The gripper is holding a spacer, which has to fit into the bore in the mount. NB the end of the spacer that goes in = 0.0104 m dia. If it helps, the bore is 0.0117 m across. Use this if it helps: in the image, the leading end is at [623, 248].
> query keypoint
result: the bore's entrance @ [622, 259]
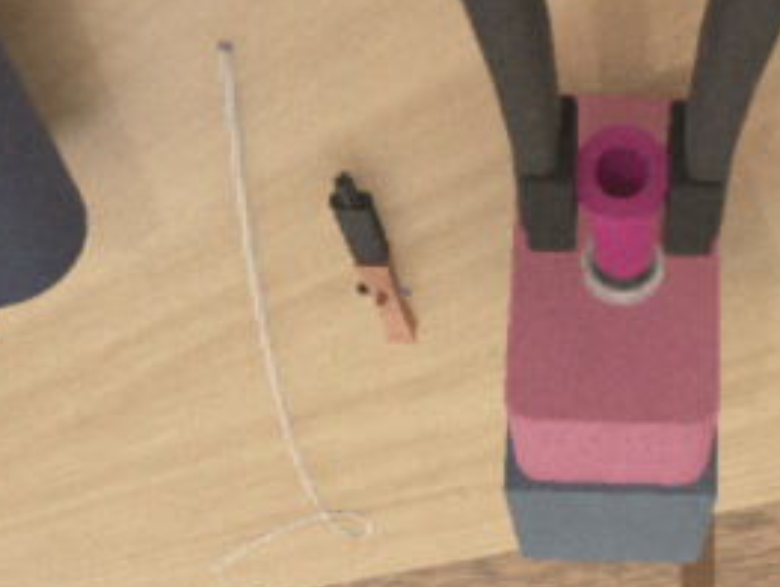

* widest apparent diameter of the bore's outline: 68 px
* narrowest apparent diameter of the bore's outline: 59 px
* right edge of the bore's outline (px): [656, 261]
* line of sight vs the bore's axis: 34 degrees
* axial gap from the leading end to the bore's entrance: 3 mm
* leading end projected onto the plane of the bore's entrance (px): [622, 259]
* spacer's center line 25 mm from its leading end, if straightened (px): [626, 144]

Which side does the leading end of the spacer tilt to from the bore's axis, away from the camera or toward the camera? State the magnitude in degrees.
away, 11 degrees

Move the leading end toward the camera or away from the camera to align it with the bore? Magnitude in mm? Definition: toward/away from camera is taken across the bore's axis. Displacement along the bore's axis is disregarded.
0 mm
